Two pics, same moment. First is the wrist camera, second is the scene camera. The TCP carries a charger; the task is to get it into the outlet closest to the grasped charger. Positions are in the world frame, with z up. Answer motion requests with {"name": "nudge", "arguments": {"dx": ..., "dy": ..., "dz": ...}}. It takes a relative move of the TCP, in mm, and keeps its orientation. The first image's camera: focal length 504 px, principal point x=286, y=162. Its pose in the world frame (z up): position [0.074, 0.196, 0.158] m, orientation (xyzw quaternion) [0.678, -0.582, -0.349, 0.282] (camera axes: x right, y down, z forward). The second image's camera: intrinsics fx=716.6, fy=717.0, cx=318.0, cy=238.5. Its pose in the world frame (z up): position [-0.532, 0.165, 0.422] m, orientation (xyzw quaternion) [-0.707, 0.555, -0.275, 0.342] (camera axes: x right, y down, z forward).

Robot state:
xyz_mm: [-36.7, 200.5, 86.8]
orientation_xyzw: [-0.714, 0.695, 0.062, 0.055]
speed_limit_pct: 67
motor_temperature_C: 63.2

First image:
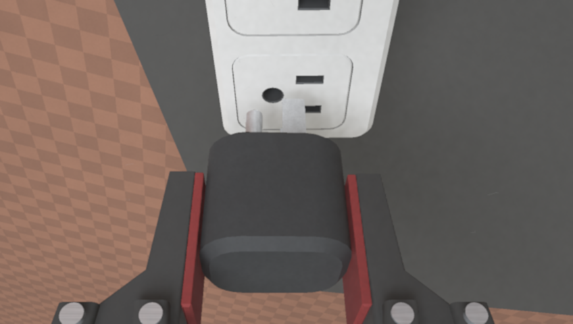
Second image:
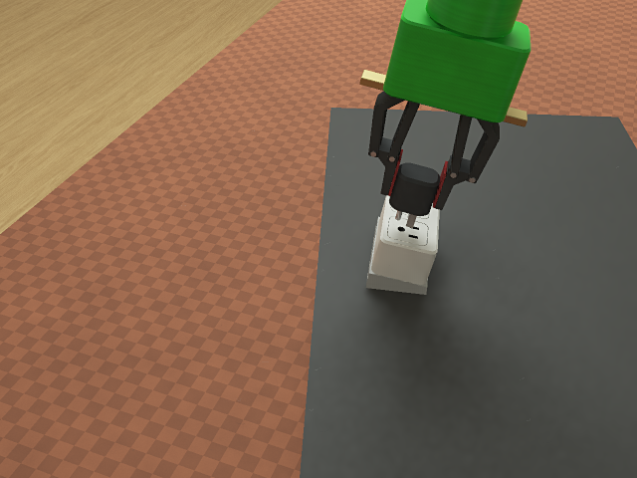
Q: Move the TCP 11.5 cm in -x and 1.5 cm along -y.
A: {"name": "nudge", "arguments": {"dx": -115.0, "dy": -15.0, "dz": 0.0}}
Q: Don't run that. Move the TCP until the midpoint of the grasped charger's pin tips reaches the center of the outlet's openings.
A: {"name": "nudge", "arguments": {"dx": -0.4, "dy": -4.0, "dz": -9.3}}
